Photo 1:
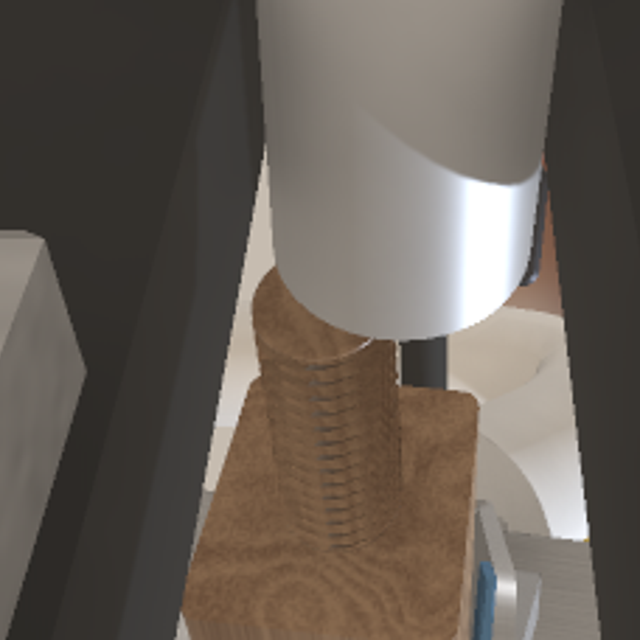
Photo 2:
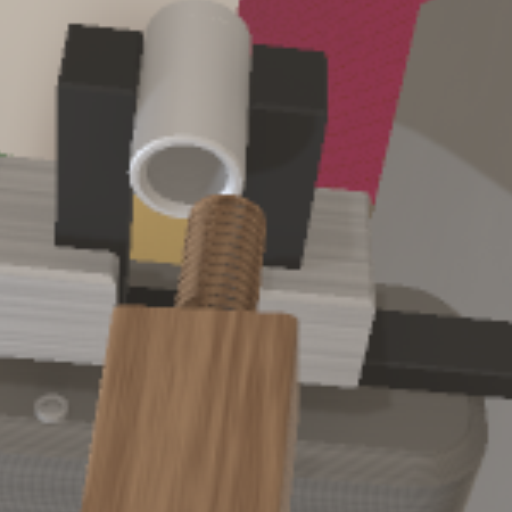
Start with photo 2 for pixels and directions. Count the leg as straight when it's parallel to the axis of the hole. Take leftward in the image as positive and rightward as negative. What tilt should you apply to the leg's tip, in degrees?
3°
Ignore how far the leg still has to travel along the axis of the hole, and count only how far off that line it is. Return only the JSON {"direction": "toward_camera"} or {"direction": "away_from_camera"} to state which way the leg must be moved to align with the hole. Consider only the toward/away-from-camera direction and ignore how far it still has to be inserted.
{"direction": "away_from_camera"}
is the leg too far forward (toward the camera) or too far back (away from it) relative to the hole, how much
too far forward, 4.1 mm
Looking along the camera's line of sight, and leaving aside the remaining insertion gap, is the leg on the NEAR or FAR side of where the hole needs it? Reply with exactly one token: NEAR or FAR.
NEAR
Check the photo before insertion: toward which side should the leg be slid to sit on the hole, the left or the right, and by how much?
The left, 5.5 mm
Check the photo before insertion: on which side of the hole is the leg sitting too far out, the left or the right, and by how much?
The right, 5.5 mm
